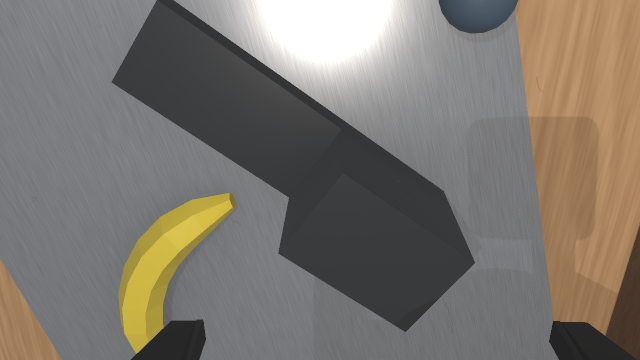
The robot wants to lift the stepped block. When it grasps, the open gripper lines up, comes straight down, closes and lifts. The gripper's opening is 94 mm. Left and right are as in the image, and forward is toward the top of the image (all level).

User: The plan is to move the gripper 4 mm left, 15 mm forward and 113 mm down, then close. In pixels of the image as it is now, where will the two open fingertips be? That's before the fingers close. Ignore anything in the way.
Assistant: (250, 140) and (455, 139)

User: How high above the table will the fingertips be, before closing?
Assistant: 29 mm

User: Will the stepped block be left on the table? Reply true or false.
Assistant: true

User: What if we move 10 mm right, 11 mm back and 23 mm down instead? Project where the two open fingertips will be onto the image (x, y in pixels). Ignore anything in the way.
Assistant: (256, 309) and (549, 310)

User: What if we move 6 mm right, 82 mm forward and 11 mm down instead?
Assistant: (209, 17) and (624, 10)

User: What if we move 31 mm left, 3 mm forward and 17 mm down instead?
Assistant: (115, 280) and (424, 281)

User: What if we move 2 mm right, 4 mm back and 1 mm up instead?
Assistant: (212, 341) and (555, 342)

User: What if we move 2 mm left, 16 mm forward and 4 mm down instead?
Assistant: (195, 270) and (548, 270)

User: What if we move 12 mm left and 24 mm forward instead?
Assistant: (151, 254) and (519, 254)

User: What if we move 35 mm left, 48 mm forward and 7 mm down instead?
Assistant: (55, 155) and (430, 152)
